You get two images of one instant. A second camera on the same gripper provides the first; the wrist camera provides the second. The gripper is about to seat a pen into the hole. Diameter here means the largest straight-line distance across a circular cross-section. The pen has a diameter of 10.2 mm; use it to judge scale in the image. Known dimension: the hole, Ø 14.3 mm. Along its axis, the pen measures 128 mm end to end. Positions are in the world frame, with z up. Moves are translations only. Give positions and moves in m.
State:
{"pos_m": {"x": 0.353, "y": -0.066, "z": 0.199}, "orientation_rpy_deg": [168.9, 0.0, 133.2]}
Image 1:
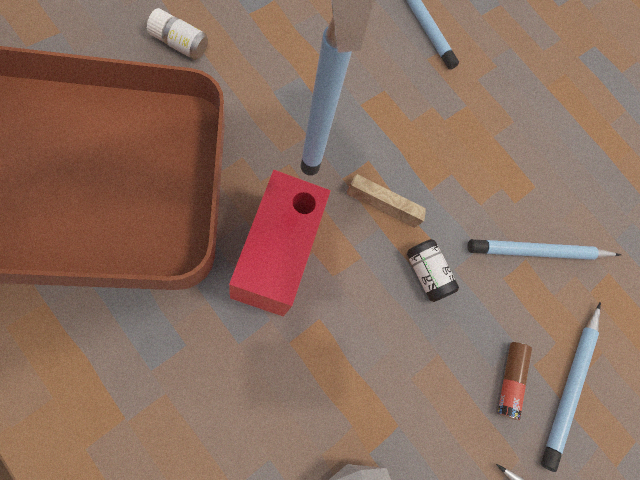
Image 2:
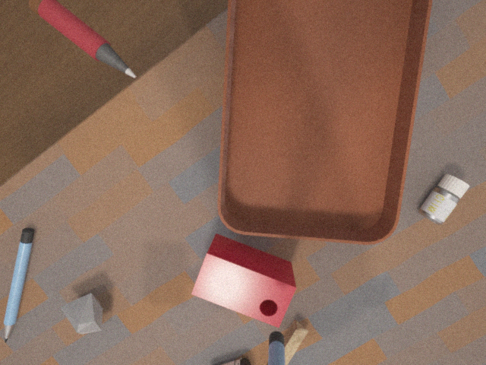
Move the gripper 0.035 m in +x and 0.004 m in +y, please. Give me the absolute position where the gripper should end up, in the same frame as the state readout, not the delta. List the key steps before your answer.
Now at {"x": 0.353, "y": -0.066, "z": 0.199}
Move by {"x": 0.035, "y": 0.004, "z": 0.000}
x: 0.353 + 0.035 = 0.388
y: -0.066 + 0.004 = -0.062
z: 0.199 + 0.000 = 0.199
Answer: {"x": 0.388, "y": -0.062, "z": 0.199}

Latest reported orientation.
[168.9, 0.0, 133.2]
